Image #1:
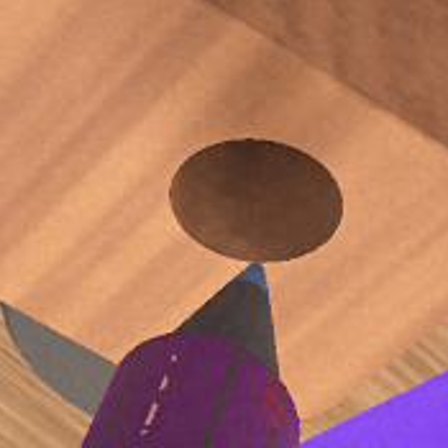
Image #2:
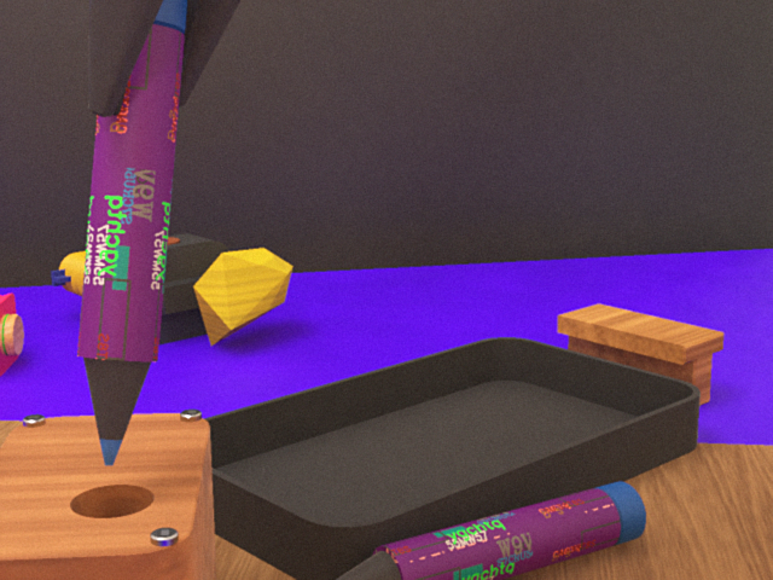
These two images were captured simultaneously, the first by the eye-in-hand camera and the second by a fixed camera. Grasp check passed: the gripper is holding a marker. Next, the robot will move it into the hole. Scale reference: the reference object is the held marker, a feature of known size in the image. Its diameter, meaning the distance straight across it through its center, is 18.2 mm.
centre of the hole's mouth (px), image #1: (255, 202)
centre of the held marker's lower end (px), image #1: (256, 269)
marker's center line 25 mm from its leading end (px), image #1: (202, 419)
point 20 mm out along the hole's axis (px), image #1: (245, 347)
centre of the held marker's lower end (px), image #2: (108, 465)
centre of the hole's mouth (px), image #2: (112, 500)
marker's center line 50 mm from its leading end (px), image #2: (126, 248)
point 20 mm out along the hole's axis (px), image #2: (107, 419)
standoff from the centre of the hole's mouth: 9.1 mm
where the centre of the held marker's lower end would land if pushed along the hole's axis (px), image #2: (111, 502)
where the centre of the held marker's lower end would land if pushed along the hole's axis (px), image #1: (261, 206)
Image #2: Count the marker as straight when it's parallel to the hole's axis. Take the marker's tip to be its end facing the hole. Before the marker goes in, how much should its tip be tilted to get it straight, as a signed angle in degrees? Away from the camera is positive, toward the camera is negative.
+14°
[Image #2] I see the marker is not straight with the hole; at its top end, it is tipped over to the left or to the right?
It is tipped to the right.
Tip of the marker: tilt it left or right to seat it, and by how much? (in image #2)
Right by 8°
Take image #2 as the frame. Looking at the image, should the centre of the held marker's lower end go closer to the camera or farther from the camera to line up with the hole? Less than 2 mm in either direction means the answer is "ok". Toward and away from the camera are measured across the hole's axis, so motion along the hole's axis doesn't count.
ok
